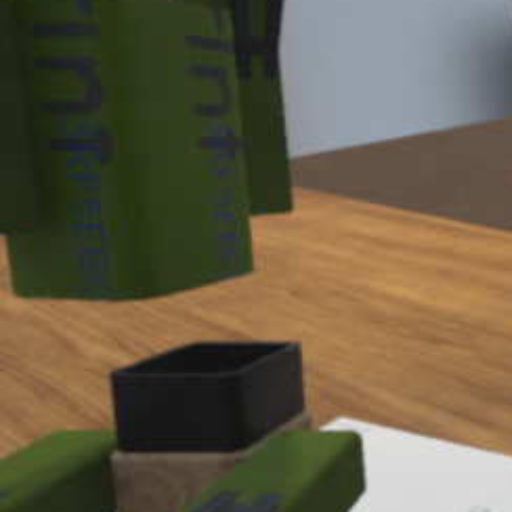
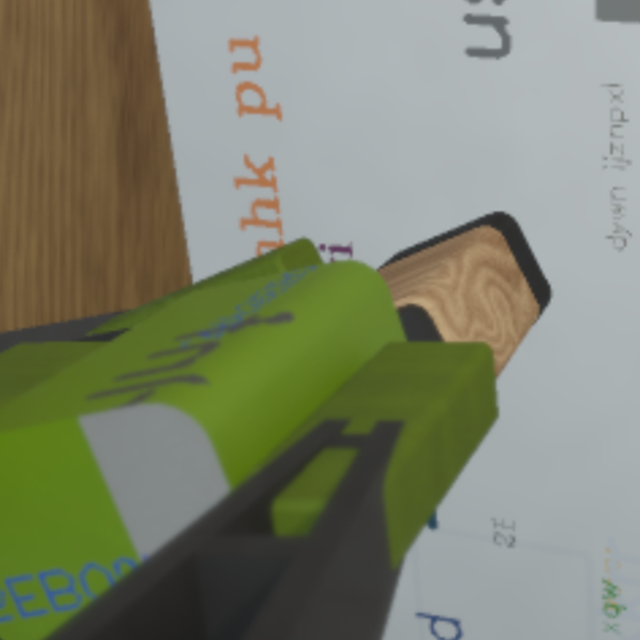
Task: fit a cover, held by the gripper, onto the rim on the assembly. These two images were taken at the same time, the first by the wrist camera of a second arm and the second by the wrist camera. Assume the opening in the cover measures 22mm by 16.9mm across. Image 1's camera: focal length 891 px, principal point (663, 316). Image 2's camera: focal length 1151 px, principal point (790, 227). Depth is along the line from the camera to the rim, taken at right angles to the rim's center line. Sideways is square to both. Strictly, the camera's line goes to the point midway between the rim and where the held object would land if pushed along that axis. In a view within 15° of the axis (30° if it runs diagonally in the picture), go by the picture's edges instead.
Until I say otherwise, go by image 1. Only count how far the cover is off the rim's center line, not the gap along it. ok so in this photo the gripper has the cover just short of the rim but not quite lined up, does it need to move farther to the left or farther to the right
farther to the right

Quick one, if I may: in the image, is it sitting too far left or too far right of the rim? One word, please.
left

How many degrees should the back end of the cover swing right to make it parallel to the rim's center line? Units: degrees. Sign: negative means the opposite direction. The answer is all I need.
1.0

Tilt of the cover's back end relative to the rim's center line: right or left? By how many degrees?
1.0° left

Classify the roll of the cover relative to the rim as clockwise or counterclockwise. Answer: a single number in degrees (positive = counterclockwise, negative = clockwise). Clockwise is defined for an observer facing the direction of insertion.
-10.1

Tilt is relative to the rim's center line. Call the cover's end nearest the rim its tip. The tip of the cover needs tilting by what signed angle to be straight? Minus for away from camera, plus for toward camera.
+1.9°

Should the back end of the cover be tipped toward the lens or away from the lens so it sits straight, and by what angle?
Away from the lens, 1.9°

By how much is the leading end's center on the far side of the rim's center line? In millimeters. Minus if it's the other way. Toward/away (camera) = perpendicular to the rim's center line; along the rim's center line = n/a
8.3

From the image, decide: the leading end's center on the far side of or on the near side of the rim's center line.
Far side

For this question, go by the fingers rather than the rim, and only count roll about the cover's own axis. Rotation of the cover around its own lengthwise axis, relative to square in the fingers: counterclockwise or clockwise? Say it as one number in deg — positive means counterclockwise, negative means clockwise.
12.2

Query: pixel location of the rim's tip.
(212, 356)

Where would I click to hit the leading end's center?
(143, 283)

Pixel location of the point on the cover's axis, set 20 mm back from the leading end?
(124, 125)

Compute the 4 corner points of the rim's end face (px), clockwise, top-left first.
(100, 375), (193, 340), (306, 340), (235, 375)

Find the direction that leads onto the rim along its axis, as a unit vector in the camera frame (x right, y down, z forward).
[0.00, 0.99, 0.17]

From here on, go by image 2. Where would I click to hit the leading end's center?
(300, 358)

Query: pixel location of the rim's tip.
(347, 415)

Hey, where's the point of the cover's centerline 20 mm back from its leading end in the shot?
(197, 445)

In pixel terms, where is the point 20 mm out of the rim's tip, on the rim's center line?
(269, 501)

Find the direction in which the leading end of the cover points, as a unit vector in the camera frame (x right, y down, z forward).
[0.06, -0.29, 0.96]

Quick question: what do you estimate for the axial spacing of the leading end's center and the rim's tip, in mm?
8.9

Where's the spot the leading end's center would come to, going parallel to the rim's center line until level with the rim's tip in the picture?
(333, 328)

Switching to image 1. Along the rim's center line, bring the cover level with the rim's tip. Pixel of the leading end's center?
(150, 350)

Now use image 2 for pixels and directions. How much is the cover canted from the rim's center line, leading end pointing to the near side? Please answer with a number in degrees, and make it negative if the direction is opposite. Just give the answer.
2.0

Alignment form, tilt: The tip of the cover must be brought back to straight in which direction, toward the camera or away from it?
The tip must be brought back 2.0° away from the camera.
